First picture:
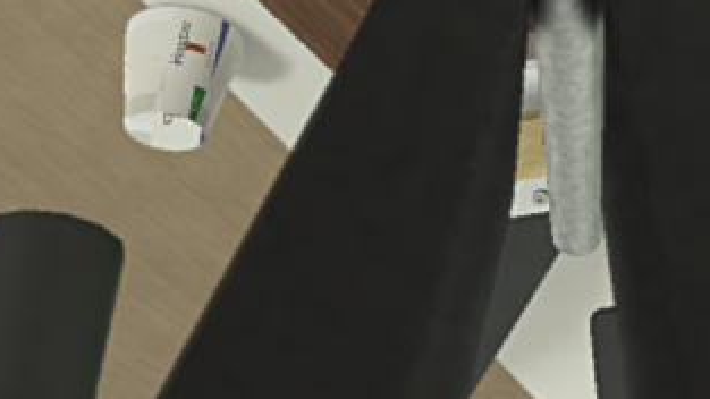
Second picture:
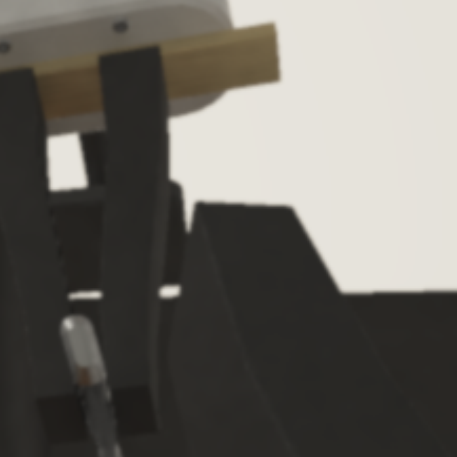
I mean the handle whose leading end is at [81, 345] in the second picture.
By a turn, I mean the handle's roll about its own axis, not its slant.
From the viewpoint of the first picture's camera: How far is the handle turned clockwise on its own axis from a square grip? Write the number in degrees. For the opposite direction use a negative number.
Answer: 9
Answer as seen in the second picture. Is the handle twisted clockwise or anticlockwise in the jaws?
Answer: anticlockwise
